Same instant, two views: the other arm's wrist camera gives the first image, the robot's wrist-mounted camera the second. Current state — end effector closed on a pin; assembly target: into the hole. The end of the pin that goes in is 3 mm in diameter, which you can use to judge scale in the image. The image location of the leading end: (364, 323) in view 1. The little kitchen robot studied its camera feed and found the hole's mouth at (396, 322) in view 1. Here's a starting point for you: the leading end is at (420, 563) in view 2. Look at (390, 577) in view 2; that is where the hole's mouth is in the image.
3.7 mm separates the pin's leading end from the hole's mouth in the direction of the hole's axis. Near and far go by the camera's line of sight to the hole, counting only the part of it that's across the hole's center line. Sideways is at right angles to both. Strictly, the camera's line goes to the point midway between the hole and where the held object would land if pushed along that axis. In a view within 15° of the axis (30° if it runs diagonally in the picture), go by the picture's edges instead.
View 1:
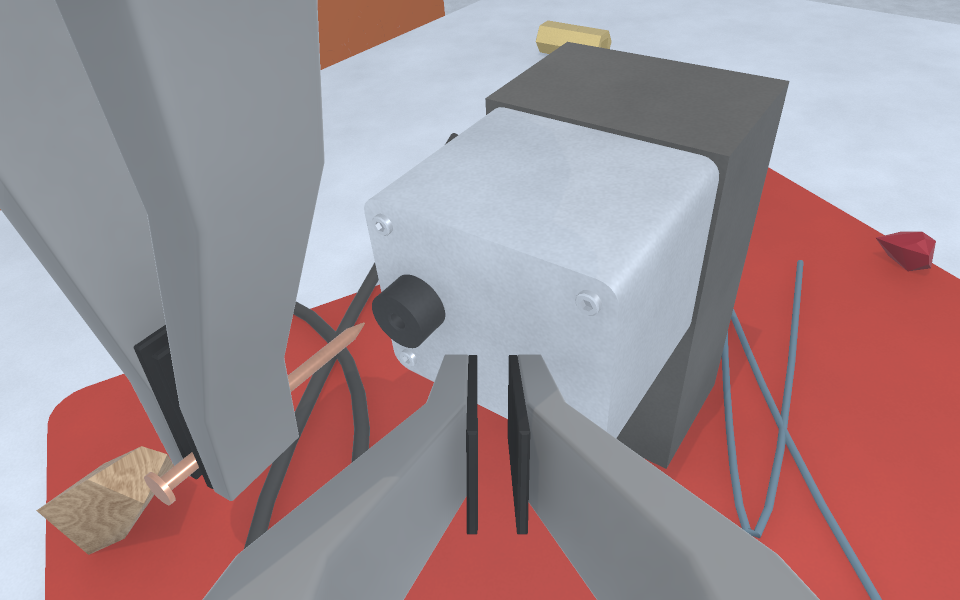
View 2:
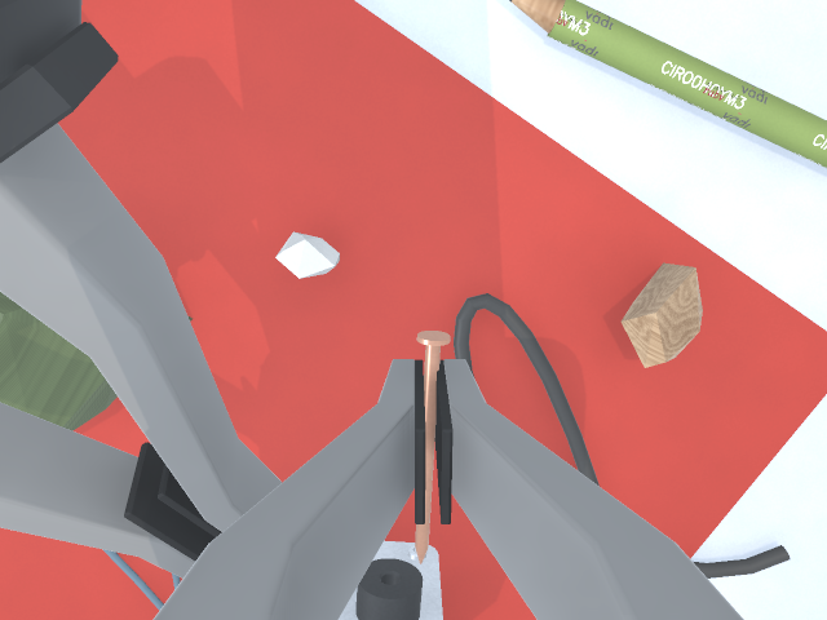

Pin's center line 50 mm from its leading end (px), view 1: (171, 479)
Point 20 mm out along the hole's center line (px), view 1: (332, 380)
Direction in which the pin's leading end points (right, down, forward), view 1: [0.55, -0.51, 0.65]
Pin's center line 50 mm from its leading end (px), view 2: (433, 349)
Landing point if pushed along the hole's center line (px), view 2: (419, 578)
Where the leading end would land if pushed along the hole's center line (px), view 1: (375, 313)

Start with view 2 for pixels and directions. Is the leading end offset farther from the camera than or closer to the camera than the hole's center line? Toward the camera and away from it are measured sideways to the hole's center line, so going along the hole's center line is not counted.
Farther

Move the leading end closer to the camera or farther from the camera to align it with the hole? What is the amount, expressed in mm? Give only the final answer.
Closer, 0.7 mm

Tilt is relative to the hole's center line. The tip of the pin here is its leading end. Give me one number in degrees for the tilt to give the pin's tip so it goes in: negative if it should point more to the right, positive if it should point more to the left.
+2°

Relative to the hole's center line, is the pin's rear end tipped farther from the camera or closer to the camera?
Closer

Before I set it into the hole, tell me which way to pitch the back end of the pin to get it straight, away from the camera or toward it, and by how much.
Away from the camera by 5°
